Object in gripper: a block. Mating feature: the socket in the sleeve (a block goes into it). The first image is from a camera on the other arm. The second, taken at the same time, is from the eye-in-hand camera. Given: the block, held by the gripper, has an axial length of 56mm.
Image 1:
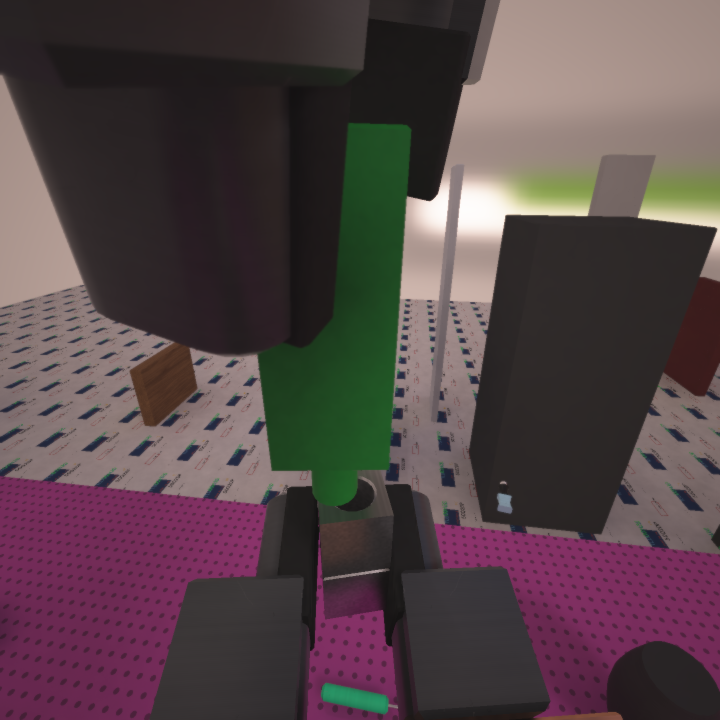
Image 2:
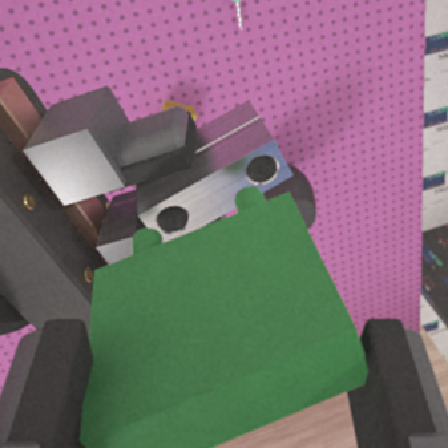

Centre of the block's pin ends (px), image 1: x=337, y=438
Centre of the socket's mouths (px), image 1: x=344, y=447
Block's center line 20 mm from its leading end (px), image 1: x=336, y=355
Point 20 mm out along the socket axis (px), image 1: x=343, y=374
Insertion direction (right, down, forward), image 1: [-0.01, 0.91, 0.42]
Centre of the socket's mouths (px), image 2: x=217, y=195
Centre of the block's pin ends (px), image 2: x=197, y=217
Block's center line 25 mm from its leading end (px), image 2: x=210, y=284
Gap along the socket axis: 8.0 mm
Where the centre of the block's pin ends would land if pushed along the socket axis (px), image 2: x=193, y=201
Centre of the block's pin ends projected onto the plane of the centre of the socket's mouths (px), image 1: x=338, y=467
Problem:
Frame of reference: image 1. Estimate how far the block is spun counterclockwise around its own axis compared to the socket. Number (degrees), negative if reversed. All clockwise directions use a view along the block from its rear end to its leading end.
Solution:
-7
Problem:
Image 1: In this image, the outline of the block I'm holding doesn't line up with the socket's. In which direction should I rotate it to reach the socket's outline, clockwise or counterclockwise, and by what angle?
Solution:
Counterclockwise, 7°.
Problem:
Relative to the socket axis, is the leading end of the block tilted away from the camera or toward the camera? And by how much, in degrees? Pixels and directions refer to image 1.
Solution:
2° away
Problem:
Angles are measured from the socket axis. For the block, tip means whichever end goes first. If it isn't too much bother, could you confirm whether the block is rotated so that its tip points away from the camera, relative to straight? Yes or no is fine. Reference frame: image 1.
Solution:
Yes
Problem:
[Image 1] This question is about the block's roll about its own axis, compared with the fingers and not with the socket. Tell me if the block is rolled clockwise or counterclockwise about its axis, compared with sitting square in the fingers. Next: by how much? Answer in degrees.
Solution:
22° counterclockwise
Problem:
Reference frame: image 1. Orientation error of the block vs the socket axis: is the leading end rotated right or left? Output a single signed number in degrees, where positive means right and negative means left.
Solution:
0
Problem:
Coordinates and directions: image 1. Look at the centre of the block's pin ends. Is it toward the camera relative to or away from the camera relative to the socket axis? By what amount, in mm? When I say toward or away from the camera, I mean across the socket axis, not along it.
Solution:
6.9 mm toward
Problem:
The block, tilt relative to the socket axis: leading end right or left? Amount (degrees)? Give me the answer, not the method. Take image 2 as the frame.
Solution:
2° right
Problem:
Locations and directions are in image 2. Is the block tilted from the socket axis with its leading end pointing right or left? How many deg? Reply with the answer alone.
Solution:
2° right
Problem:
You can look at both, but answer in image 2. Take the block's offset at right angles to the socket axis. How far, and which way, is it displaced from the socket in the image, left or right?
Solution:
7.0 mm left
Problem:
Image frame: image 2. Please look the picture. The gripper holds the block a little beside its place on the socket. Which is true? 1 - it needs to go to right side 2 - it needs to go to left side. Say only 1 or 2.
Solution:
1
